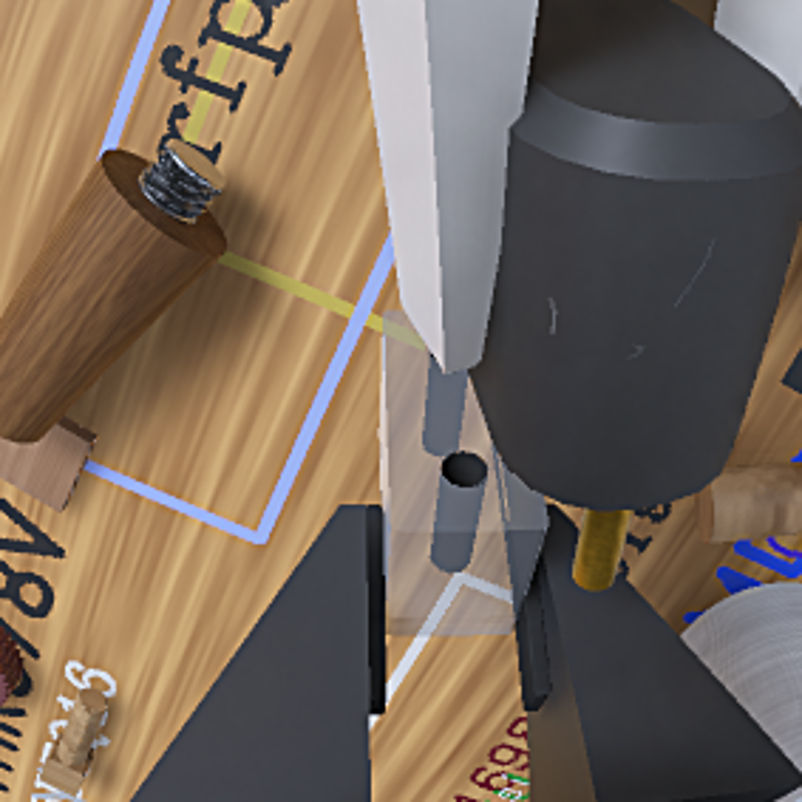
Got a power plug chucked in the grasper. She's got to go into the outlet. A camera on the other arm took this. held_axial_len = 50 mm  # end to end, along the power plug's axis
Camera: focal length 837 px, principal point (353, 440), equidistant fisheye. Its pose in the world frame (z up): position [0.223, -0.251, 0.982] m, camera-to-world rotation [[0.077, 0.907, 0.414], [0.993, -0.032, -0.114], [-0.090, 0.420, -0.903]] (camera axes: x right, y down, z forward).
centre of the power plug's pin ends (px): (565, 502)
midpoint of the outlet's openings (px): (457, 406)
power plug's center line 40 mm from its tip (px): (609, 157)
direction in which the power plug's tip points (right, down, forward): [0.09, 0.68, 0.72]
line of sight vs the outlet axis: 45°
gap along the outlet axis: 1.3 mm
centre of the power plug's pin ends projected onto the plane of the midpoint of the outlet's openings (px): (563, 510)
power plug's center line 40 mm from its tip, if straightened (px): (657, 164)
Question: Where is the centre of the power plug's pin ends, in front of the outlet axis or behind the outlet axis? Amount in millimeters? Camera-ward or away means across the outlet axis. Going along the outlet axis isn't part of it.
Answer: in front, 12.0 mm
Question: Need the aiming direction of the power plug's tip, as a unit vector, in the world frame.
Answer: [0.93, -0.02, -0.38]
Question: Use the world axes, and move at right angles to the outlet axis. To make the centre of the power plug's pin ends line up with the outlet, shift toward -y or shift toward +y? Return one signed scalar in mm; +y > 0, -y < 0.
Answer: -10.9
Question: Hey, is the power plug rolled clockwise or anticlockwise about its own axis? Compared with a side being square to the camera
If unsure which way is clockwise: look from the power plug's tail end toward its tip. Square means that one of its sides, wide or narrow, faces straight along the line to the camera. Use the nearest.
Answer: anticlockwise
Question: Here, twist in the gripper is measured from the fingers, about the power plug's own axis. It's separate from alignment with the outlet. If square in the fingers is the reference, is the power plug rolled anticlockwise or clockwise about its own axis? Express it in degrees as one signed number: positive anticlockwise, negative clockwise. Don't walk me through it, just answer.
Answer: -13
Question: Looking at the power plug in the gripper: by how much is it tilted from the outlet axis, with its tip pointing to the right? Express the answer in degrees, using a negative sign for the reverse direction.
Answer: 5
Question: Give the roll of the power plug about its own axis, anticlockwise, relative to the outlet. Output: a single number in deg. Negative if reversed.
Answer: 8
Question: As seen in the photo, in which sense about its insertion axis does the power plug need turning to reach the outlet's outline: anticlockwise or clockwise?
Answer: clockwise
